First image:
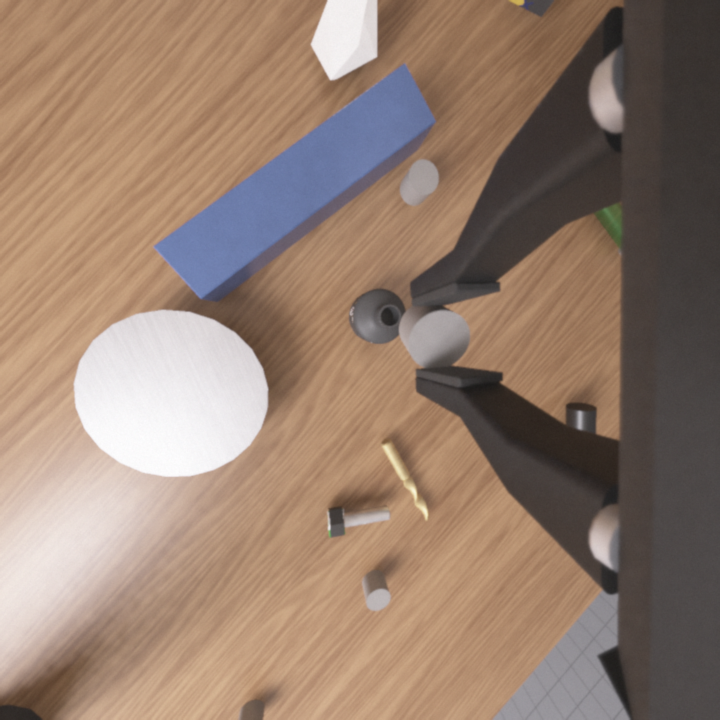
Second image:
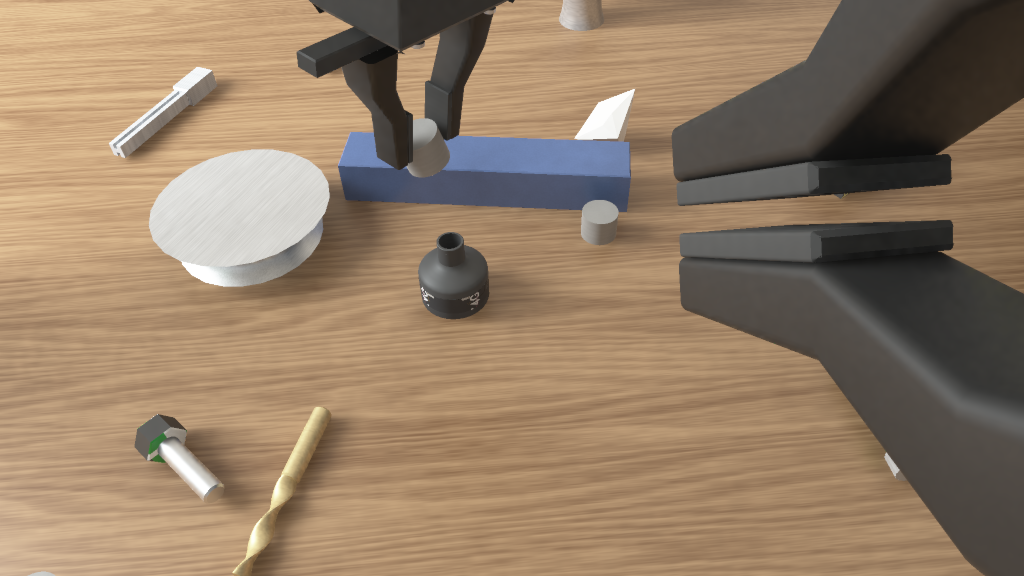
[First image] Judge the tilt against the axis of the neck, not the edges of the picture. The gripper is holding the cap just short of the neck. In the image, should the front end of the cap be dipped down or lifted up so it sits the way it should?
down
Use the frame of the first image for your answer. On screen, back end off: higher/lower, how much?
Lower, 14.3°
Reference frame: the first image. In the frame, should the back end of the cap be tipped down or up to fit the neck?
up
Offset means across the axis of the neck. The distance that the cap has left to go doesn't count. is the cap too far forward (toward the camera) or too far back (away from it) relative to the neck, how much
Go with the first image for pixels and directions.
too far forward, 2.2 mm
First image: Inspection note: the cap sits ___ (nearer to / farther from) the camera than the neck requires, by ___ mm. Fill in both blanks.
Nearer to, 2.2 mm
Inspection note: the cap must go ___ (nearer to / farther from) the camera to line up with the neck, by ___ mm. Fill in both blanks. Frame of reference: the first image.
Farther from, 2.2 mm
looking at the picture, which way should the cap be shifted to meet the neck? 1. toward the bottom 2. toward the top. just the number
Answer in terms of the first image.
2
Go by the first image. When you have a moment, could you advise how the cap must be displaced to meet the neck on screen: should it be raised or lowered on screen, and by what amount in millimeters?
Raised, 4.2 mm
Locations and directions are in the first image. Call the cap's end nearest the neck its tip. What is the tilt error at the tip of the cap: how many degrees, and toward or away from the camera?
8.6° away from the camera
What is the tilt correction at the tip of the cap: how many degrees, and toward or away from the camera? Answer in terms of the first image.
8.6° toward the camera
